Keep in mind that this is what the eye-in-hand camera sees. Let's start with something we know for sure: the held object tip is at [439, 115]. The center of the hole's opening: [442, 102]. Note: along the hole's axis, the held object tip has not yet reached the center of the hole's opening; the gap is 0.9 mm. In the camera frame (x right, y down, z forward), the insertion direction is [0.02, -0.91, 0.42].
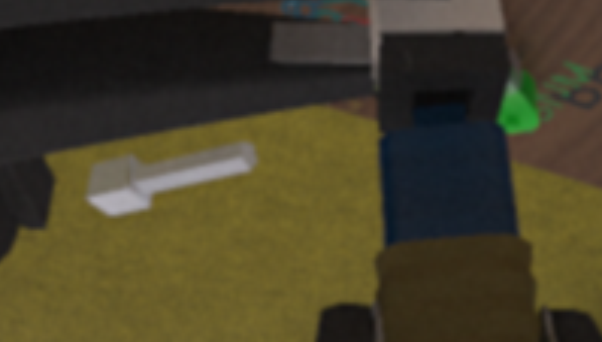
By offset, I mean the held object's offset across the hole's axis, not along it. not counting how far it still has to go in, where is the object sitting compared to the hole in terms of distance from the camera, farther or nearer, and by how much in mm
farther, 1.8 mm
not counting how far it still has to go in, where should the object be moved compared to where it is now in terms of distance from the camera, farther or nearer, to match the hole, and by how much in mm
nearer, 1.8 mm
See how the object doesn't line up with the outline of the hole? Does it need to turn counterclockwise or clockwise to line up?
clockwise
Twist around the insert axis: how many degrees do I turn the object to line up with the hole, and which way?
9.3°, clockwise
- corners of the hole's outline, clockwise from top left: [414, 90], [474, 89], [469, 114], [411, 115]
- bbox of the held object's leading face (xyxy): [412, 103, 466, 127]
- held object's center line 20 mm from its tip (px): [452, 245]
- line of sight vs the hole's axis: 56.0 degrees
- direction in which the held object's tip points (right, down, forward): [0.02, -0.91, 0.42]
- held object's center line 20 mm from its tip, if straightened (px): [452, 245]
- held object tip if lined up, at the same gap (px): [443, 108]
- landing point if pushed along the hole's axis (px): [438, 110]
